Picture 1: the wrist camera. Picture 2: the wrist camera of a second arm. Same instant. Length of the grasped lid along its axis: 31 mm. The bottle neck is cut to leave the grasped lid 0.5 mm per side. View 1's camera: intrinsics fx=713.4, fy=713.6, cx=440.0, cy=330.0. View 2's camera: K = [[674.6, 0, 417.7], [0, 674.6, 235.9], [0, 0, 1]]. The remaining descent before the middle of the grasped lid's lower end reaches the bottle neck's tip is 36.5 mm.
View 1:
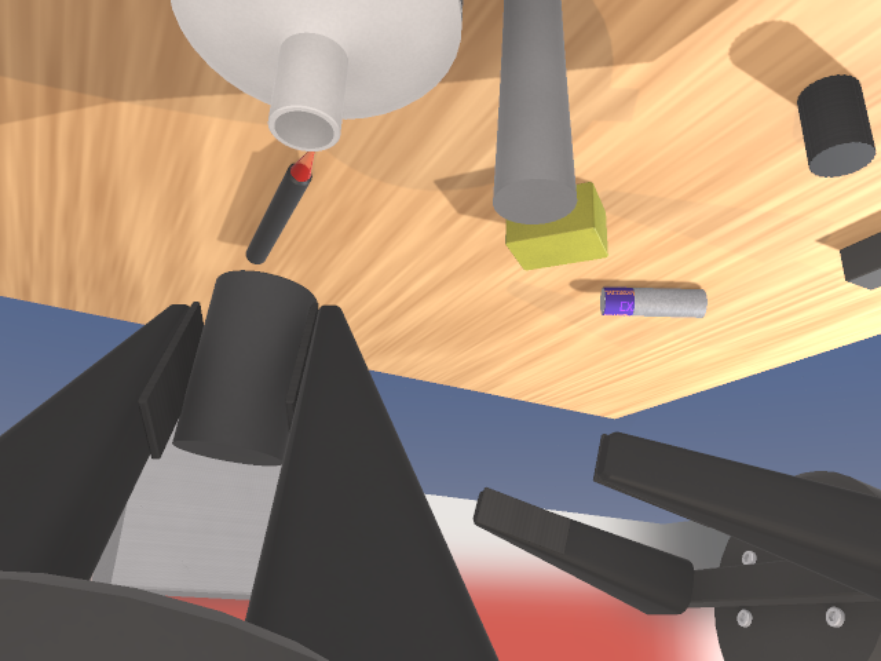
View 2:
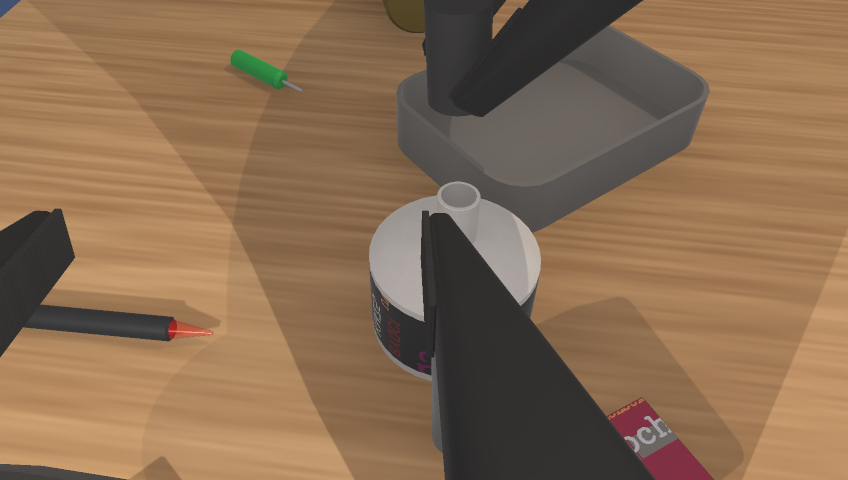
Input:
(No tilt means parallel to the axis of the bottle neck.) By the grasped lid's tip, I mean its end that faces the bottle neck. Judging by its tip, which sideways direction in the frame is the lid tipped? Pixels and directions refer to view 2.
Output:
Right
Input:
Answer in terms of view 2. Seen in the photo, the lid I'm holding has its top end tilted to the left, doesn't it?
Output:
Yes
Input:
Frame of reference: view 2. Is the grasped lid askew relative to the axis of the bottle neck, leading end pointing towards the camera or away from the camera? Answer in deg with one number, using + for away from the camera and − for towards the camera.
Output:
-4
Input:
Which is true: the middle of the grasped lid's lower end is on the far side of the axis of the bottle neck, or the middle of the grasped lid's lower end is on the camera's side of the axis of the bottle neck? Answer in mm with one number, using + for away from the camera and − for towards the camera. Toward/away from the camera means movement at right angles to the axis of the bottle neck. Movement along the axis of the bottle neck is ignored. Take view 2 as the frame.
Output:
+2.3
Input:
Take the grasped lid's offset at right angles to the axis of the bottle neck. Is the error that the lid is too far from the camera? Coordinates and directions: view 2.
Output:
Yes
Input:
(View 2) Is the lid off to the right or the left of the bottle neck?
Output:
It's off to the left.
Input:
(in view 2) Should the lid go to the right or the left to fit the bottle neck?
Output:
It should go to the right.
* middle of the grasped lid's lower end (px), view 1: [267, 292]
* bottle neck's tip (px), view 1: [304, 130]
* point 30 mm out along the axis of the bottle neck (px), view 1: [286, 259]
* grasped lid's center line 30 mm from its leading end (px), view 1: [229, 449]
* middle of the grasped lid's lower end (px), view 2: [458, 100]
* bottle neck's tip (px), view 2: [458, 195]
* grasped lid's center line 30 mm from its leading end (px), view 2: [458, 3]
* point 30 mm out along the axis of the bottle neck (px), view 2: [464, 122]
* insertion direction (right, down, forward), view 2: [-0.01, 0.70, 0.72]
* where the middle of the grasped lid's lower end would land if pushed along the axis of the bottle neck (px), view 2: [453, 190]
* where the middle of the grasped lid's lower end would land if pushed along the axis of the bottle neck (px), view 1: [290, 132]
